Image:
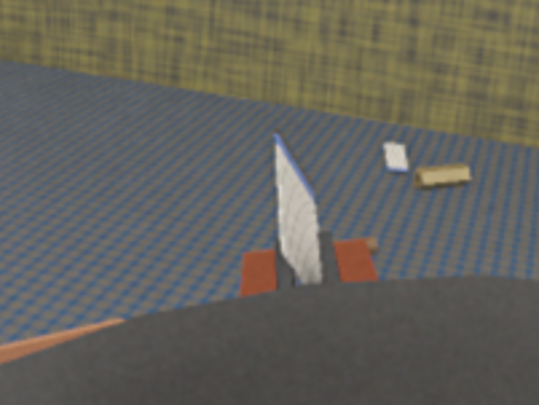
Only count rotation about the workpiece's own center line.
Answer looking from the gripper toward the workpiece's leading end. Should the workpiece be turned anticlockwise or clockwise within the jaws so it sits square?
clockwise
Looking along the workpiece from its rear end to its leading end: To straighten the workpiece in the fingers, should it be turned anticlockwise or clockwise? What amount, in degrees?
clockwise, 24°
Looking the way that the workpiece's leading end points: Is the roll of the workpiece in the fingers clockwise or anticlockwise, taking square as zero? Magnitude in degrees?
anticlockwise, 24°
